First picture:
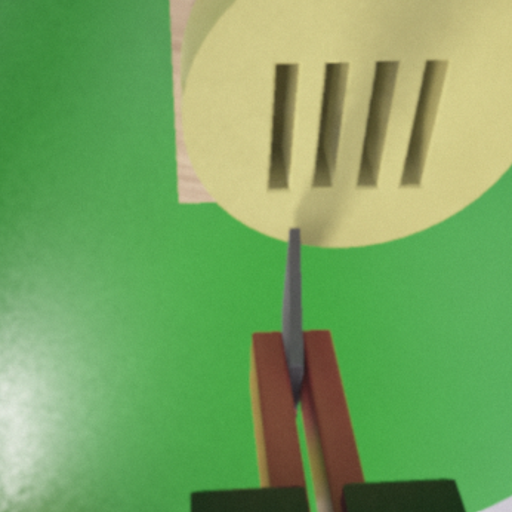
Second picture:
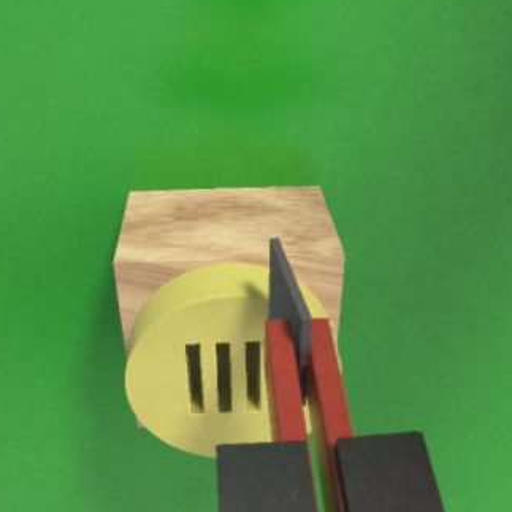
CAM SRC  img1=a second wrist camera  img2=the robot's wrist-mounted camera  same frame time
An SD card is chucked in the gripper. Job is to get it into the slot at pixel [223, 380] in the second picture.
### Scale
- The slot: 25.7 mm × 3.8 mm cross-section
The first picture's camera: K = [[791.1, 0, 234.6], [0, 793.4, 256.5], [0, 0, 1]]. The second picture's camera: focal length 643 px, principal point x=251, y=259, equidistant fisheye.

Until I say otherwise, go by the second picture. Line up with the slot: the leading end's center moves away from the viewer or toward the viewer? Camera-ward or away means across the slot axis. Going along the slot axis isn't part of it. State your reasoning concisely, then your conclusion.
The second picture: leading end at x=273, y=280, slot at x=223, y=380
The first picture: leading end at x=290, y=272, slot at x=377, y=129
Let g be the gap along the axis, d the offset away from the second picture's camera, and s the offset to the right in the second picture
s ≈ 15.1 mm
In the second picture it looks -23.5 mm out along the axis: 0.67 g + 0.74 d - 0.05 s = -23.5
In the first picture it looks 20.8 mm out along the axis: 0.62 g - 0.75 d - 0.24 s = 20.8
Solving: g = 1.1 mm, d = -31.7 mm
So: away
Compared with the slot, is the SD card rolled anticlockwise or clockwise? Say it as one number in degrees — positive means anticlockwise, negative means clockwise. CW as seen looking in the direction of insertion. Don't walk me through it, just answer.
0
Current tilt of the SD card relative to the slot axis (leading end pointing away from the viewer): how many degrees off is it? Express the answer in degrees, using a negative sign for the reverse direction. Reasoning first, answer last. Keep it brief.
If it were straight, the SD card would be seen about 34° from end-on
It's seen about 35° from end-on
Its back end leans 35 - 34 = 1° away from the viewer, so its leading end points toward the viewer
So: -1
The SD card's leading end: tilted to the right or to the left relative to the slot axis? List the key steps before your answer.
Leading end at x=273, y=280
30 mm back along its center line: x=301, y=359
If it were straight, that would be at x=286, y=360
The difference has a component of 15.4 px to the right
At about 4.84 px/mm, that's 15.4 / 4.84 = 3.2 mm
Its back end leans asin(3.2 / 30) = 6° that way, so its leading end points to the left
So: left
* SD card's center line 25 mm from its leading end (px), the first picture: x=291, y=375
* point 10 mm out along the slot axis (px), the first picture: x=389, y=166
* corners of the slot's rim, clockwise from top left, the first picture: x=376, y=62, x=400, y=62, x=377, y=187, x=356, y=188
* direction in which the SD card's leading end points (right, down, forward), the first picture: [0.04, -0.70, 0.71]
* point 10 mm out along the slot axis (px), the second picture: x=225, y=405
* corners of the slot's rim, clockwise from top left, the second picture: x=215, y=344, x=229, y=343, x=231, y=413, x=218, y=413
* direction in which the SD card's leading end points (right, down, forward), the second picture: [-0.17, -0.51, 0.84]
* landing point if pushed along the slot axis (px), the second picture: x=272, y=278
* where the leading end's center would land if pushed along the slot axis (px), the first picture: x=289, y=267
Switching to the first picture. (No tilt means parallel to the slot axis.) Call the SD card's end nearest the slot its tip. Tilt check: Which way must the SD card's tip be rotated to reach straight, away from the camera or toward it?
The tip must be rotated 2° toward the camera.
